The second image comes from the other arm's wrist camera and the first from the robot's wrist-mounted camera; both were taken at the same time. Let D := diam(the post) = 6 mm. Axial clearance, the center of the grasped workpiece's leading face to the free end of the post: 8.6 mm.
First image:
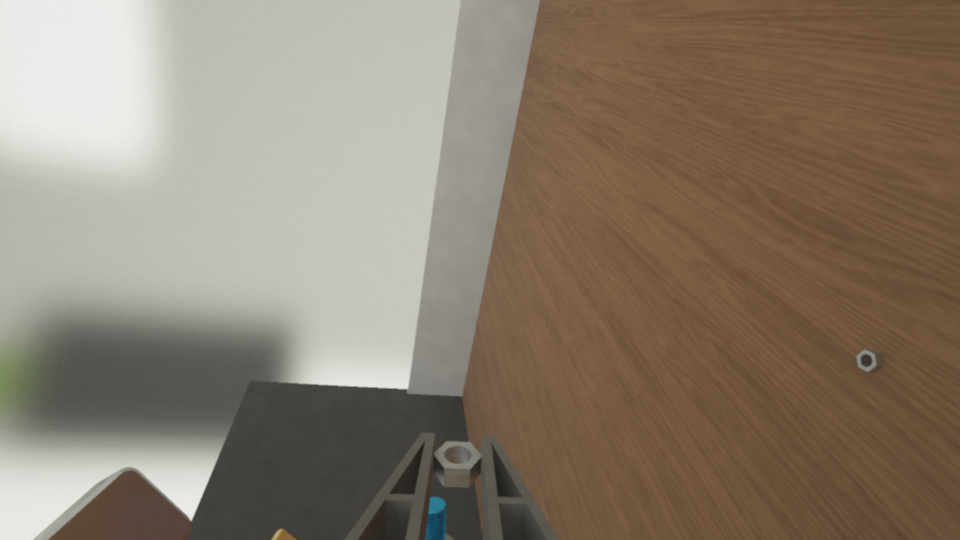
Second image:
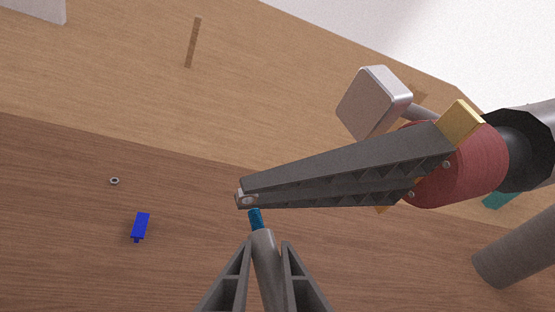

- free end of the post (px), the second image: [253, 210]
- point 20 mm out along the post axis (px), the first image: [436, 426]
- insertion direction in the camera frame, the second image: [0.28, 0.78, -0.56]
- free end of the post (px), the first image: [433, 504]
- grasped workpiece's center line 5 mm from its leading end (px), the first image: [457, 455]
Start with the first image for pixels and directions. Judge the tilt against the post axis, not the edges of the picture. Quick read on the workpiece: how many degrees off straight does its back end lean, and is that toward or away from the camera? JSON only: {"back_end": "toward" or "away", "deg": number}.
{"back_end": "toward", "deg": 5}
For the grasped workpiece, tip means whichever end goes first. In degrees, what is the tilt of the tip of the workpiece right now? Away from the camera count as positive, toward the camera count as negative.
+5°
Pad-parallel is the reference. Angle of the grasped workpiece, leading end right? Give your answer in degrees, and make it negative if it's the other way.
-1
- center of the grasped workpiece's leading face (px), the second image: [247, 200]
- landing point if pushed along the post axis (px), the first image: [455, 506]
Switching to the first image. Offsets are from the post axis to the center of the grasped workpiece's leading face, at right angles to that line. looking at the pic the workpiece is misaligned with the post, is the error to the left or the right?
to the right
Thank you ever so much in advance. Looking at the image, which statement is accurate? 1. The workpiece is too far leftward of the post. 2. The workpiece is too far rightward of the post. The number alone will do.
2
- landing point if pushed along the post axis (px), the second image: [251, 216]
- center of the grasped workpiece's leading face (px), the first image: [456, 473]
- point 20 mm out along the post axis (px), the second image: [244, 175]
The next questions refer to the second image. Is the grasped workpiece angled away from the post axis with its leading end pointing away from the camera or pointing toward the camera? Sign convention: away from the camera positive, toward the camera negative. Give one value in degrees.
-2
